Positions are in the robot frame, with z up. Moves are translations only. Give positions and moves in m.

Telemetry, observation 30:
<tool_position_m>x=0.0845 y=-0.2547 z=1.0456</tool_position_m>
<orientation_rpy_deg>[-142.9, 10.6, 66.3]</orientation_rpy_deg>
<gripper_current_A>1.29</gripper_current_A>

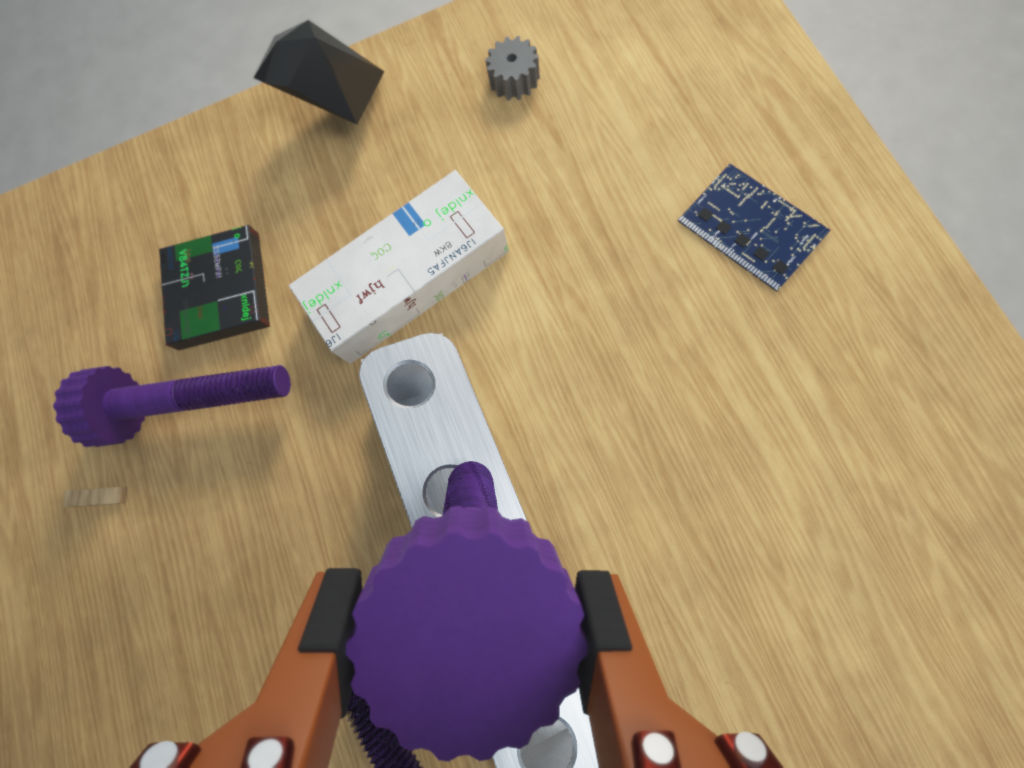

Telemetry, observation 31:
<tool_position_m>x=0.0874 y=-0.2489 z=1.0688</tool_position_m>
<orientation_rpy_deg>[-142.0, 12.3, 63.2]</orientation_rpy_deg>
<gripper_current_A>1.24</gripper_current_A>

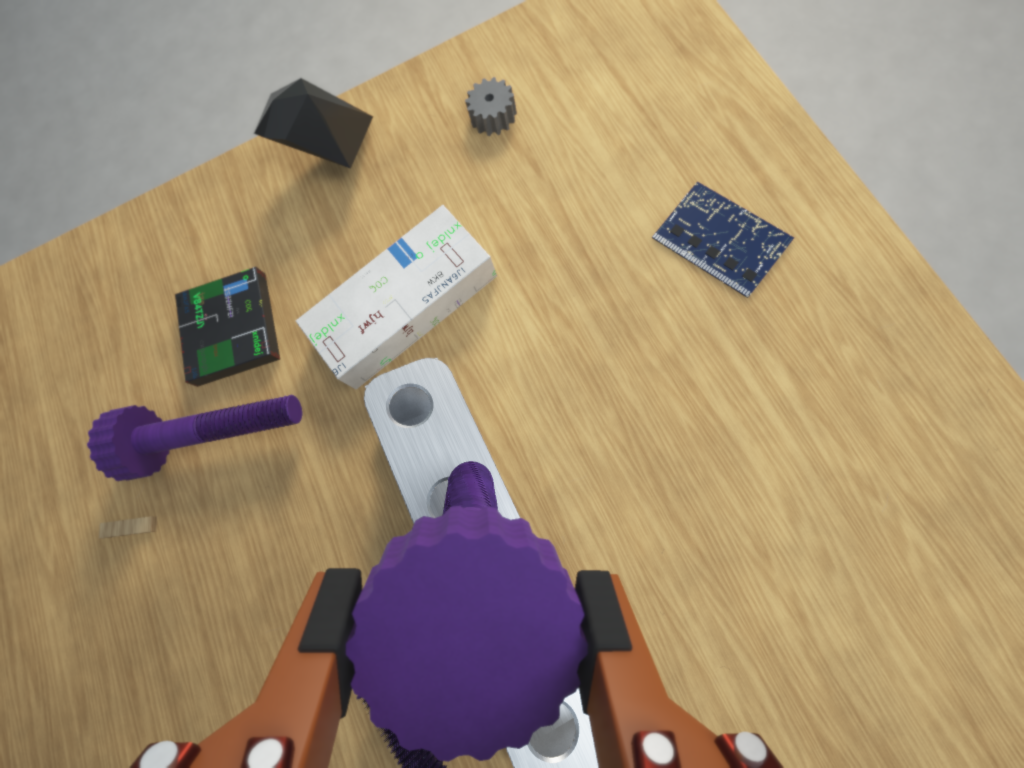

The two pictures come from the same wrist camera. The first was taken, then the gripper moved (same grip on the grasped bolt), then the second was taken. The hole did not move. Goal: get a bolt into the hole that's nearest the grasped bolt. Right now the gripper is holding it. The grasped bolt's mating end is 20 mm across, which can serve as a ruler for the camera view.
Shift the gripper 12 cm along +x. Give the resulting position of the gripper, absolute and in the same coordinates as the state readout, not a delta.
x=0.2074 y=-0.2489 z=1.0688

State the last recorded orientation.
[-142.0, 12.3, 63.2]

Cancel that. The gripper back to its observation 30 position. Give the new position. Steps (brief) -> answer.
Now at x=0.0874 y=-0.2489 z=1.0688
Move by x=-0.0029 y=-0.0058 z=-0.0232
x: 0.0874 - 0.0029 = 0.0845
y: -0.2489 - 0.0058 = -0.2547
z: 1.0688 - 0.0232 = 1.0456
Answer: x=0.0845 y=-0.2547 z=1.0456
